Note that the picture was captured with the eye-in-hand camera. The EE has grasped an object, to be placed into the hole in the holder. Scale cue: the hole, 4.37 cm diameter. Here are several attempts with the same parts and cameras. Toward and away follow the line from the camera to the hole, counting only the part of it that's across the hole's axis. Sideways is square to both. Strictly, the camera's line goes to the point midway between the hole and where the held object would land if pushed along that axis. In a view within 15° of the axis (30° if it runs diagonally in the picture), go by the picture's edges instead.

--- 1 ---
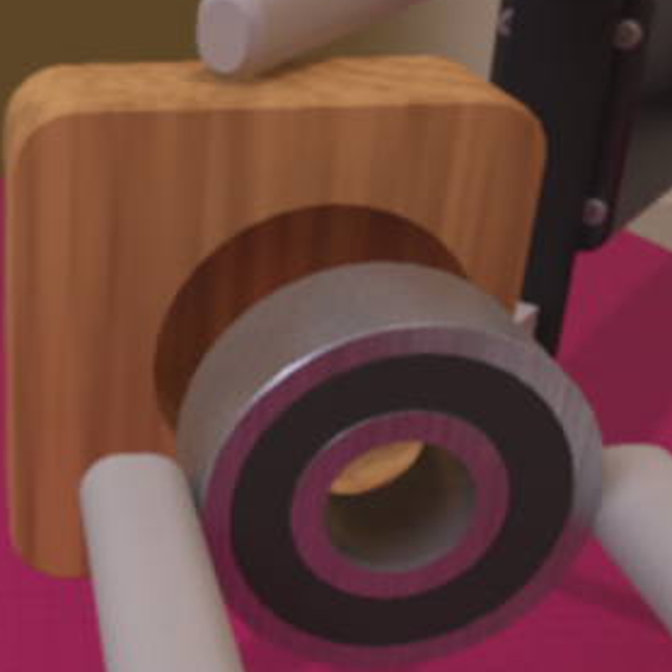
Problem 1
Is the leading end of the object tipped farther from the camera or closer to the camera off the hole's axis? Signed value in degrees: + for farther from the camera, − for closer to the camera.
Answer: 0
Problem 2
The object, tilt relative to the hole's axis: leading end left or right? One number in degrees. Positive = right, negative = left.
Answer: 0
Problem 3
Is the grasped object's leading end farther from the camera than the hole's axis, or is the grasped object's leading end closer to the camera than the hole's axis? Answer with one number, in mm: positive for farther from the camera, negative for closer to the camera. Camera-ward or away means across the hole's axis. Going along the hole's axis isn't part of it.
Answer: 0.0

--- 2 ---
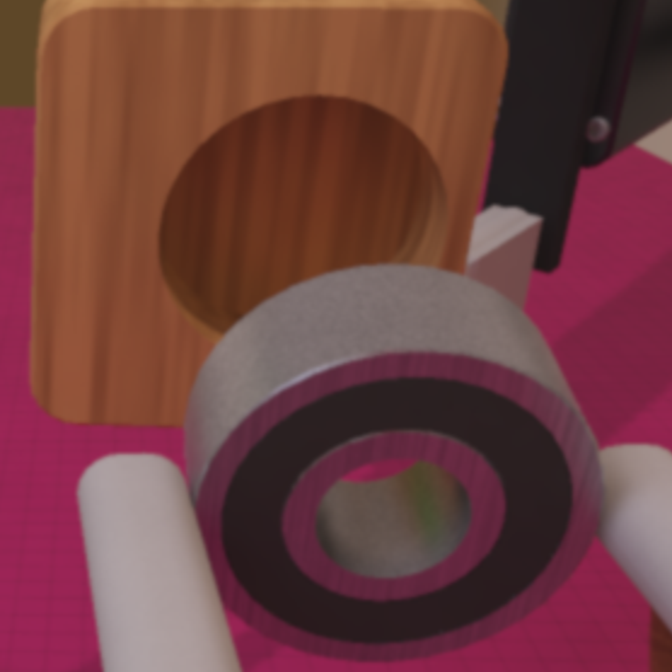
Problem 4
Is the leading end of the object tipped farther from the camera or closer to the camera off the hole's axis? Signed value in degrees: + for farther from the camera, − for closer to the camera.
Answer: -4
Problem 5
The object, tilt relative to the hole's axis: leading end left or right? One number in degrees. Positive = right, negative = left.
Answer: 3
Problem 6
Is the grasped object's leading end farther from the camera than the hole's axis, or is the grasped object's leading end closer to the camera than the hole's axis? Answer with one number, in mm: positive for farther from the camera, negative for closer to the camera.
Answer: 2.5

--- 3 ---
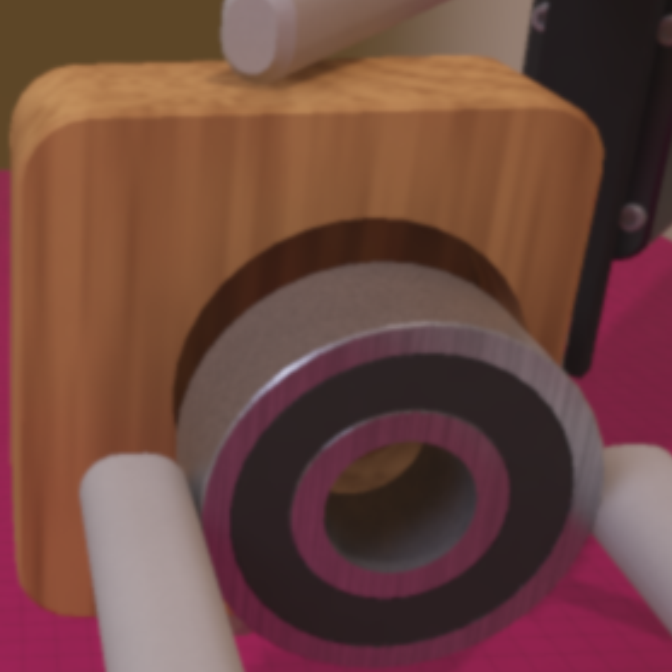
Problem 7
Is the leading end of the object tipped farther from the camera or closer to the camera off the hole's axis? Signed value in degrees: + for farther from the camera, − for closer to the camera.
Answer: 0
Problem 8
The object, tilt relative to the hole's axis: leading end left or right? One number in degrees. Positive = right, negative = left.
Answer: 0
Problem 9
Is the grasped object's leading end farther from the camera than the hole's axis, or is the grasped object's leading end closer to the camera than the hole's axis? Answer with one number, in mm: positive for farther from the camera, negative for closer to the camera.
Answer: 2.1

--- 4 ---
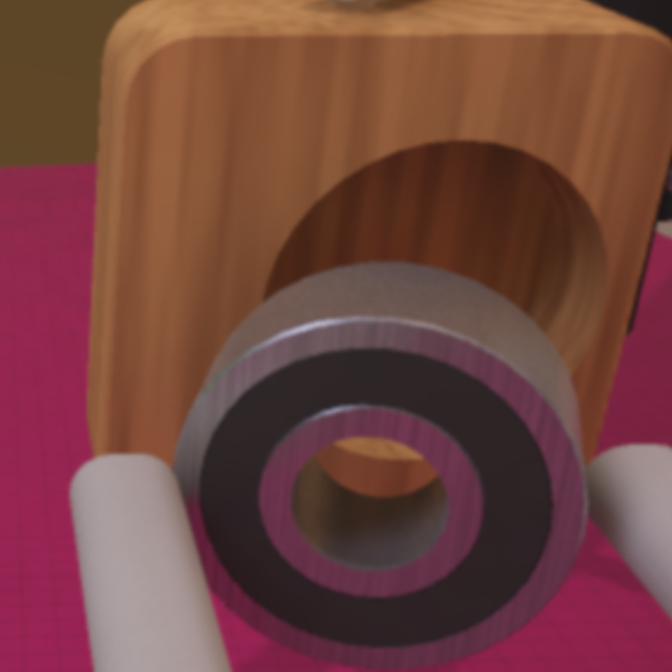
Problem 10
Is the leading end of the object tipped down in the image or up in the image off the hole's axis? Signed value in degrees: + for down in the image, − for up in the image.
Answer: 0
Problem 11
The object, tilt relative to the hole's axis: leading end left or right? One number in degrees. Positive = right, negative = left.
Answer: 20
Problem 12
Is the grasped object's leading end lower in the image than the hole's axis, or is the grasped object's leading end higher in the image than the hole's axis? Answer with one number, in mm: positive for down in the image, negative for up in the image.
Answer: 9.4

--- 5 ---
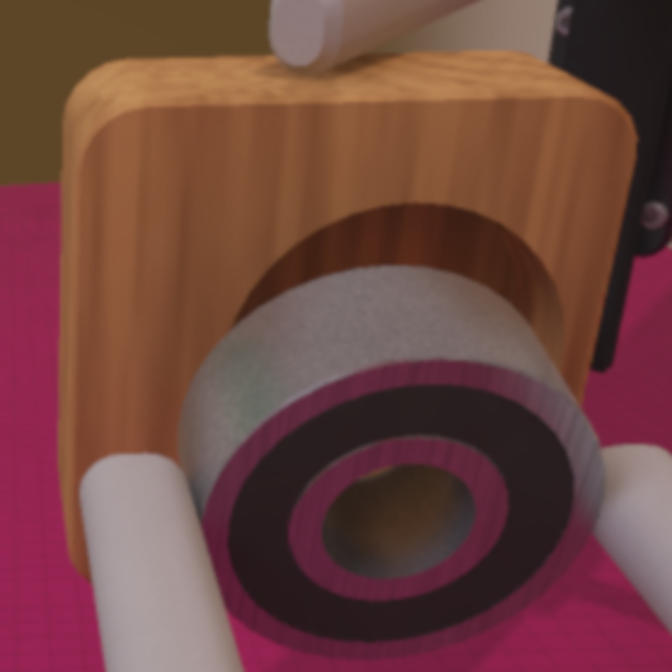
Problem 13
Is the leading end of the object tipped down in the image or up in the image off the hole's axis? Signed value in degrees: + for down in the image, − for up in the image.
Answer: -10
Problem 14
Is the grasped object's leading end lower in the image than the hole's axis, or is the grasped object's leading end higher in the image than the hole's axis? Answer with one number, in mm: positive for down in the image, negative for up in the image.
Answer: 1.0

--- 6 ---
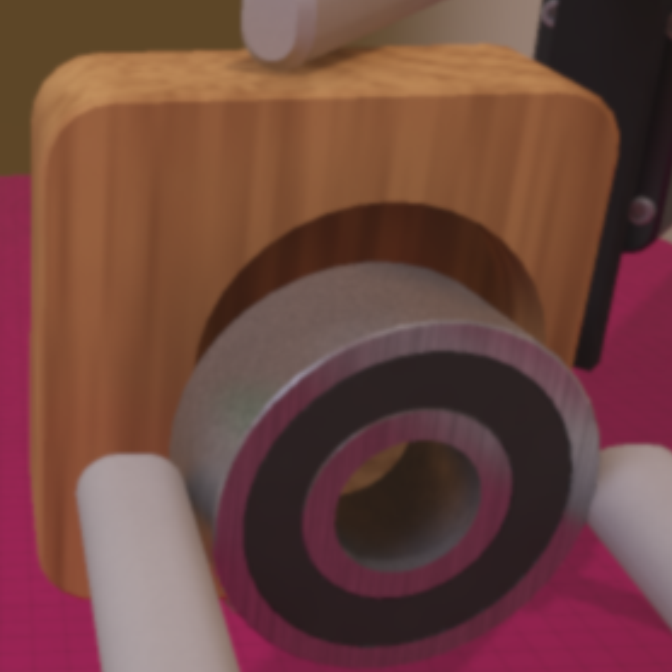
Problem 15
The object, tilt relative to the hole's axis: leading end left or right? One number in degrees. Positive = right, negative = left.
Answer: -6
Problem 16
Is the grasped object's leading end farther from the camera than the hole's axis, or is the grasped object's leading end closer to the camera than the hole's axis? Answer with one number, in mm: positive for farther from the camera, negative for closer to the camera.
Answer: 0.6
